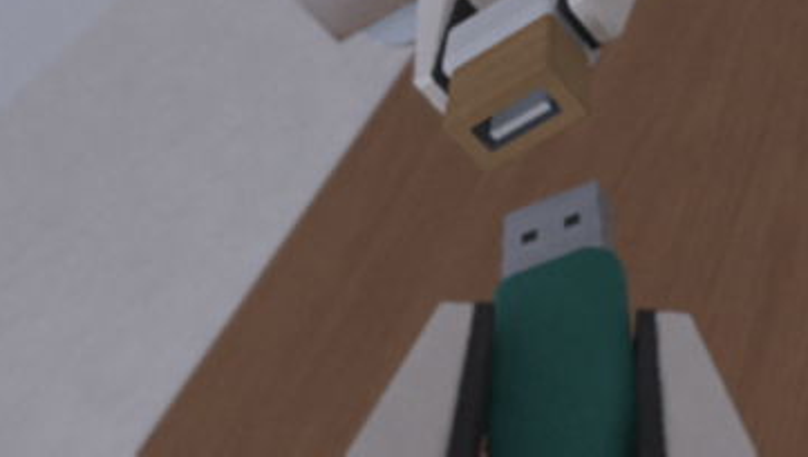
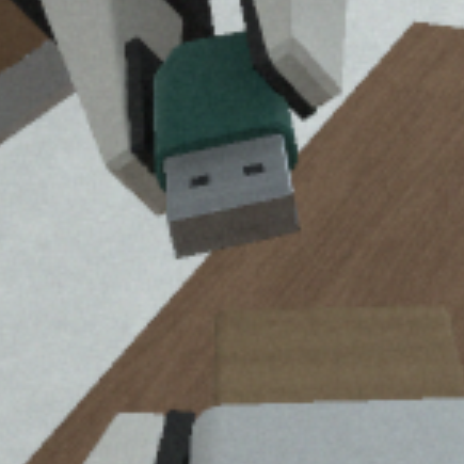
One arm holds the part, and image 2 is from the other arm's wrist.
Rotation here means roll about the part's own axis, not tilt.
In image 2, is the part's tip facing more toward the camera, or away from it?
Toward

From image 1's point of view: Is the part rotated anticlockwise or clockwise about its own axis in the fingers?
Anticlockwise

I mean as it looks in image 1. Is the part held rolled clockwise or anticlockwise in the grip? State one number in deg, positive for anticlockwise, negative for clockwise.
26.5

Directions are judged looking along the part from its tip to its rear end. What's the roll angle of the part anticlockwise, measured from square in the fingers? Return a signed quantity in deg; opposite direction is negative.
-26.5

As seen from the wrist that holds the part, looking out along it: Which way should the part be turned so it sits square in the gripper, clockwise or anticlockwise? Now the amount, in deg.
Clockwise, 26.5 deg
